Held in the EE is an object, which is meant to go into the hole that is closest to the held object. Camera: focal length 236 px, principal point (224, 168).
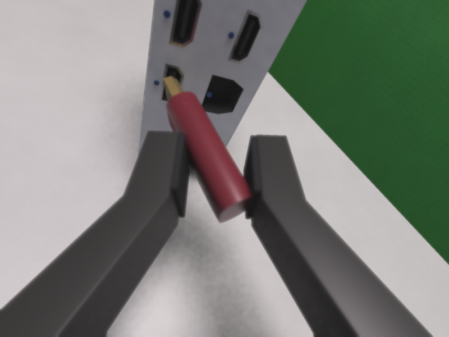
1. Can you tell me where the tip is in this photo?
(172, 91)

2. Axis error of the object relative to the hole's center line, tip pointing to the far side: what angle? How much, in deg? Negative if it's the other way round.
-6

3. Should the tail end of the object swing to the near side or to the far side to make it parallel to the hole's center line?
Near side

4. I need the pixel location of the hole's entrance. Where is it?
(171, 85)

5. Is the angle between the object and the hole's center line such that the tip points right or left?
Left

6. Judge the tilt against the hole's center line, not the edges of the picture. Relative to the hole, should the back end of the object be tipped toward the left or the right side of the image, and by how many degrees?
Toward the left side, 22 degrees

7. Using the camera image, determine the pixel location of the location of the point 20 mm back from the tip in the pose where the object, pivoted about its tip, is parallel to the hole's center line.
(171, 133)

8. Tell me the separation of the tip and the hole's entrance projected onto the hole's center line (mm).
6.2

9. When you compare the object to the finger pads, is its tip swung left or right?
Left

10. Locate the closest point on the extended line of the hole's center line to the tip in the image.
(171, 96)

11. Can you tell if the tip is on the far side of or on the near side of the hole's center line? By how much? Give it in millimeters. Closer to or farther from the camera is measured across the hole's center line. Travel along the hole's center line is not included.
2.1 mm to the near side

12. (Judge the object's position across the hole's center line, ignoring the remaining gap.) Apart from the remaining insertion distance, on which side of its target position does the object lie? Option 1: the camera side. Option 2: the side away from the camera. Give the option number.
1

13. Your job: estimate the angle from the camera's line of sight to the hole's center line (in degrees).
36

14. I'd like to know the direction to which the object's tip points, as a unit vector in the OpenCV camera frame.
[-0.45, -0.81, 0.36]

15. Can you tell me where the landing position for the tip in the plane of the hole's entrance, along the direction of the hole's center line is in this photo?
(172, 81)

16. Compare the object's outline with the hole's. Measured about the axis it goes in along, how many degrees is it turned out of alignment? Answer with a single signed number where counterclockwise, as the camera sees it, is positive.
+19 degrees

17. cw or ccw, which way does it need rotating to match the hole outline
cw

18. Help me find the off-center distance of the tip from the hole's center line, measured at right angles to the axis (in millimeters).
2.1
